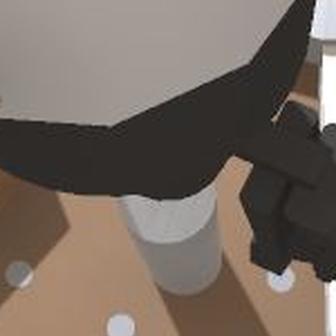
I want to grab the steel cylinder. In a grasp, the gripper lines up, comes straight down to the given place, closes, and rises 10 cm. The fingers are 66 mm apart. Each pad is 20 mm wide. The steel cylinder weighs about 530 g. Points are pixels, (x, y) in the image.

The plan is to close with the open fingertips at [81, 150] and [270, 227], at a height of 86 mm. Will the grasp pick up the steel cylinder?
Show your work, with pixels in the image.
Way in: clear.
The fingers overlap it by 5 mm from their tips.
Width at the pads: 30 mm
Once gripped, the pads press on it head-on.
Weight: about 530 g
Center of mass: [176, 230], 4 mm horizontally from the middle of where it's gripped
The pads can hold that.
Answer: Yes
